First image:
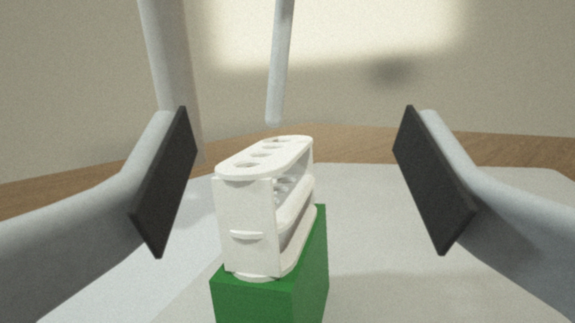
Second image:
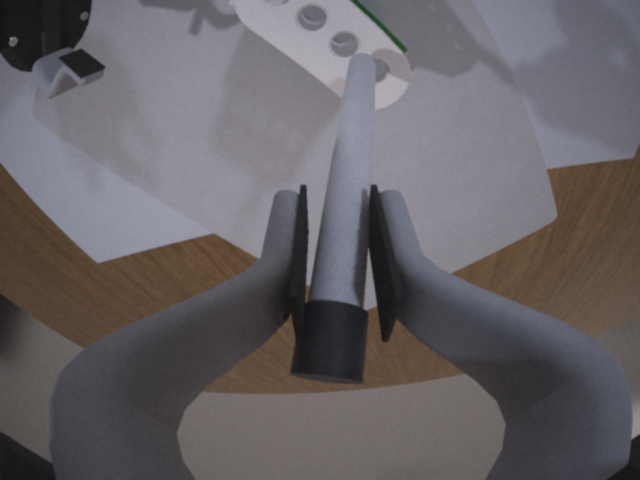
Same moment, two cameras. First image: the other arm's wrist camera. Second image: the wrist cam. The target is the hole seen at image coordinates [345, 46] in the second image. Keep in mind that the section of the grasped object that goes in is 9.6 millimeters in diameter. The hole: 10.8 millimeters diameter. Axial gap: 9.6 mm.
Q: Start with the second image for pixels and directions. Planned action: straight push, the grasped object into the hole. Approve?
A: No. Tilt the grasped object's back end 8° right and 8° toward the top of the picture, pivoting on its tip. Move the grasped object 6.0 mm left and 3.2 mm toward the top of the picture. Then slide it straight in.
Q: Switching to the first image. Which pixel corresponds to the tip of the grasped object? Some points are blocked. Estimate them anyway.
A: (272, 127)
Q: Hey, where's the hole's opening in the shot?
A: (273, 146)
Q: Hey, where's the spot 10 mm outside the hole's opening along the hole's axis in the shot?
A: (271, 128)
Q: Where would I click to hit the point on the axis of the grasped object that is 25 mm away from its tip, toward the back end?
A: (277, 81)
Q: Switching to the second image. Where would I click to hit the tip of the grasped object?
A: (362, 60)
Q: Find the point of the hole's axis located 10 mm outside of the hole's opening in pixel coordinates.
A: (346, 52)
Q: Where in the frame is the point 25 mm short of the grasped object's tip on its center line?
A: (359, 92)
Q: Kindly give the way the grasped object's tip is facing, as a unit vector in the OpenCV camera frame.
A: [0.12, -0.85, 0.51]
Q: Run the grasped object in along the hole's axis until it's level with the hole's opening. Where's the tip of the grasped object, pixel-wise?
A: (359, 53)
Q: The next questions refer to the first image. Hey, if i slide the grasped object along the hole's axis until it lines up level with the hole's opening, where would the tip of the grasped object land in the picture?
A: (274, 144)
